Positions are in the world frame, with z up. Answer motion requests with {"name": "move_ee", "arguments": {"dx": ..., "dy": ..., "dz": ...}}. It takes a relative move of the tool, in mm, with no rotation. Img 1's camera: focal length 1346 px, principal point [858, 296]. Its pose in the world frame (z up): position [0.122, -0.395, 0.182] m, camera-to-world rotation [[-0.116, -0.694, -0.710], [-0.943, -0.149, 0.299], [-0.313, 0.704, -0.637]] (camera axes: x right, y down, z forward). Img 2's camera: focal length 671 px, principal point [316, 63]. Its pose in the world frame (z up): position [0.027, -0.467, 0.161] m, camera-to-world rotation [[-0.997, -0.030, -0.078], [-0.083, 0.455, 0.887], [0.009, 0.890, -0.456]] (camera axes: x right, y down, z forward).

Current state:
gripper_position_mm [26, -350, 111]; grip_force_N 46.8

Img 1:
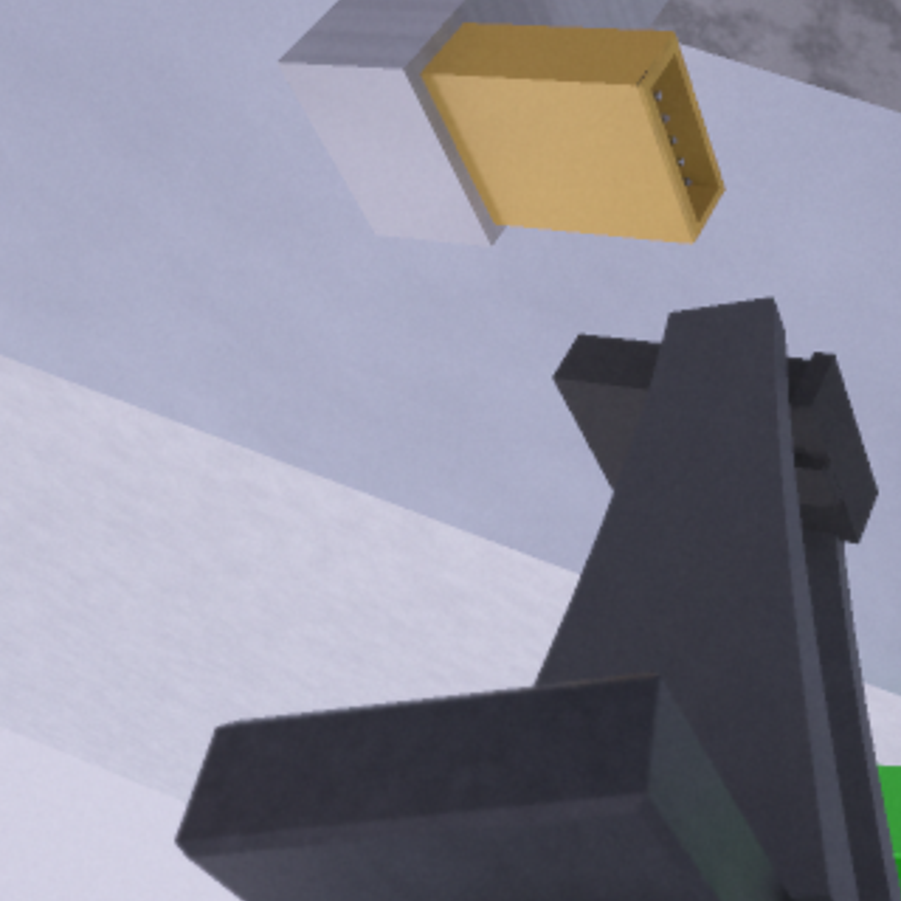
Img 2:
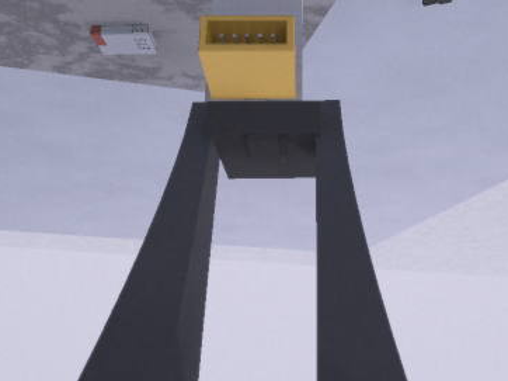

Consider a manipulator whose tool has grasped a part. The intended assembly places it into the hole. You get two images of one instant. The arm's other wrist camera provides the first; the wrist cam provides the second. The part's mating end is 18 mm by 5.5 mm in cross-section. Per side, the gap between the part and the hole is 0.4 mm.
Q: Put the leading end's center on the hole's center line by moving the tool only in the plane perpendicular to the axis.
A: {"name": "move_ee", "arguments": {"dx": 7, "dy": 0, "dz": -33}}

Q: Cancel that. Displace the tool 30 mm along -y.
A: {"name": "move_ee", "arguments": {"dx": 0, "dy": -30, "dz": 0}}
